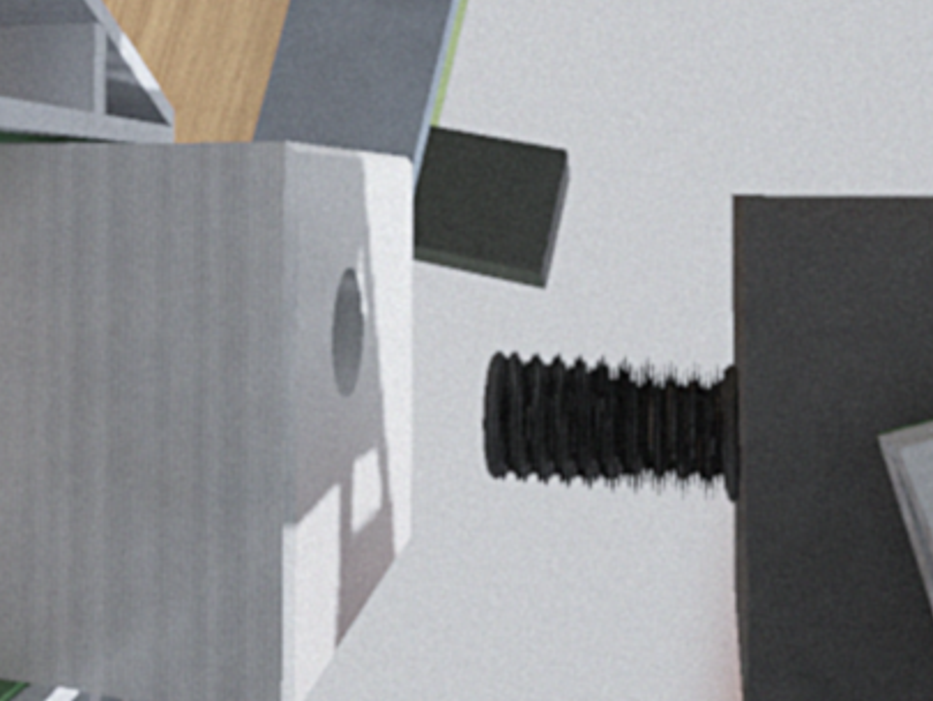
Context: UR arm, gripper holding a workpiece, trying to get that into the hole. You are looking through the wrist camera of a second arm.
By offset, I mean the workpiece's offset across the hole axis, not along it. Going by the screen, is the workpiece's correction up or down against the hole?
The correction is up on the screen.
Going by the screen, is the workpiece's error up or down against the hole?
The error is down on the screen.
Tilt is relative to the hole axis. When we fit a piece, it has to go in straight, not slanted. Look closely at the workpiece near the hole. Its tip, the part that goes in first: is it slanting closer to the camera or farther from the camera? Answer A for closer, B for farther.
B
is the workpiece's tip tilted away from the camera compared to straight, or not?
yes
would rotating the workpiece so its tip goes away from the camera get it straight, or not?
no
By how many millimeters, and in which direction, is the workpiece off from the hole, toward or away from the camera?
6.9 mm toward the camera
